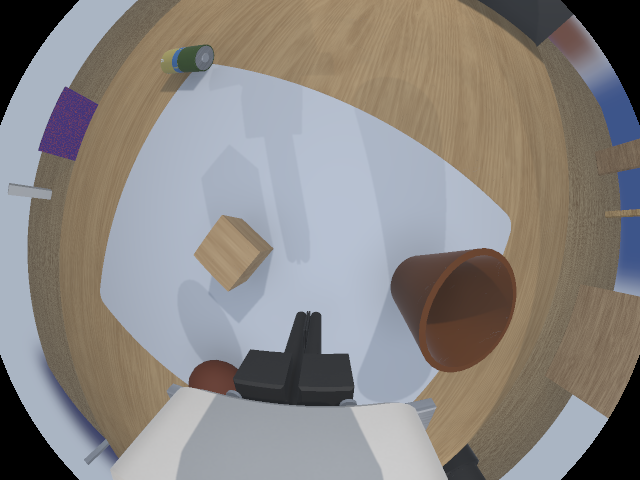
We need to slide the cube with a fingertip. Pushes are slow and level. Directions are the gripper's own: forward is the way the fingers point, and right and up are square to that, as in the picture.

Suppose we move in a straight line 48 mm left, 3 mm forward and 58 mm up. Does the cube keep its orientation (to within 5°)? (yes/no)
no
